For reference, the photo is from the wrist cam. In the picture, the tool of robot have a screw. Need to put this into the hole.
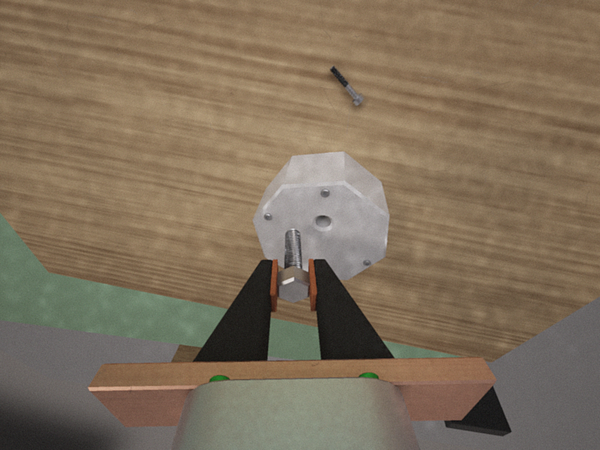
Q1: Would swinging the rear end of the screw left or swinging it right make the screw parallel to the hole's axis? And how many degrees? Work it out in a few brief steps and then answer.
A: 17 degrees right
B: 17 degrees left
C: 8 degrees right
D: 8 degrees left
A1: Tip at (292, 234)
30 mm back along its center line: (293, 279)
If it were straight, that would be at (282, 283)
The difference has a component of 10.6 px right
At about 2.45 px/mm, that's 10.6 / 2.45 = 4.3 mm
Its rear end leans asin(4.3 / 30) = 8° that way, so its tip points left
Answer: D
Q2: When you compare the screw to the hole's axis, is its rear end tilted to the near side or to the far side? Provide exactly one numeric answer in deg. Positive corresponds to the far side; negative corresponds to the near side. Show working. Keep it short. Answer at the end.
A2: If it were straight, the screw would be seen about 43° from end-on
It's seen about 37° from end-on
Its rear end leans 43 - 37 = 6° to the near side, so its tip points to the far side
Answer: -6
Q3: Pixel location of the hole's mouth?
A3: (323, 223)
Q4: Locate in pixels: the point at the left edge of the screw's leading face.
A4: (285, 234)
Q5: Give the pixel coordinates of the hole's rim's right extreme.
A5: (330, 224)
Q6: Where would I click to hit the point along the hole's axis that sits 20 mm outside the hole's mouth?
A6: (320, 250)
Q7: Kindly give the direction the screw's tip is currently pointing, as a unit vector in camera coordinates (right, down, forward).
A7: [-0.02, -0.55, 0.84]
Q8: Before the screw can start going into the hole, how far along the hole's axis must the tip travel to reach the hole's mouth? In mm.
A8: 12.5 mm
